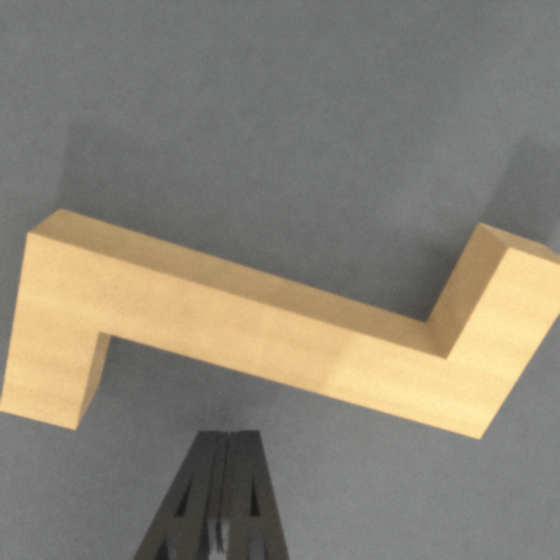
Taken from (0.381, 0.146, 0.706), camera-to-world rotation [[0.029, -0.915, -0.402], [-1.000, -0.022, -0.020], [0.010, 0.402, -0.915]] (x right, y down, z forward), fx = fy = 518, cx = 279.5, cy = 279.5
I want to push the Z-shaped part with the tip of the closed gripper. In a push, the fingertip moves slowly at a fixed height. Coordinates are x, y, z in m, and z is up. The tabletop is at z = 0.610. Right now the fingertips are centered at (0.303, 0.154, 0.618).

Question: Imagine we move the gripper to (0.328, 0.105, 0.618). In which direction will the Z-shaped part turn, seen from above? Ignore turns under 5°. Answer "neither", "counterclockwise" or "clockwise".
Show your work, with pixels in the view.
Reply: The push goes from (229, 445) to (472, 351).
In the view, it goes mostly right.
The center of mass is at (275, 326).
The push's line passes below the center of mass.
Pushing right, below the center of mass, turns it counterclockwise.
Answer: counterclockwise
